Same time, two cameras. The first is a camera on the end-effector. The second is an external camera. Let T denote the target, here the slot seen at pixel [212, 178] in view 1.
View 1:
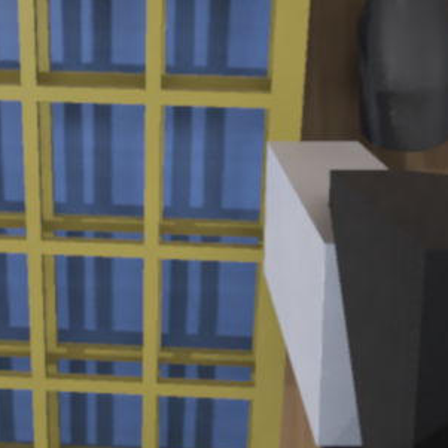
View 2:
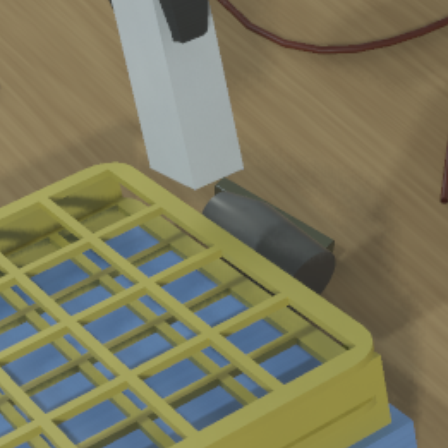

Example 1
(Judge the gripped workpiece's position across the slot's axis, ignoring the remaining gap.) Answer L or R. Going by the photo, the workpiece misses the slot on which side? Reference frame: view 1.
R
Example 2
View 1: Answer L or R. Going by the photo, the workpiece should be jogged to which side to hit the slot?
L
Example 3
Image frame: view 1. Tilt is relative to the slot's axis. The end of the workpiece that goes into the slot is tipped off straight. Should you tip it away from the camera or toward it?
toward
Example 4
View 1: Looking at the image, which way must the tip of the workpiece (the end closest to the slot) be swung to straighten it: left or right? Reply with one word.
right
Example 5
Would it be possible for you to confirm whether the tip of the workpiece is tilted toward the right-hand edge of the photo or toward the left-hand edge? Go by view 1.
It is tilted toward the left-hand edge.
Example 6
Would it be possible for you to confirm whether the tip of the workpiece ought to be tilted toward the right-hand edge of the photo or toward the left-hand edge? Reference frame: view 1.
It ought to be tilted toward the right-hand edge.
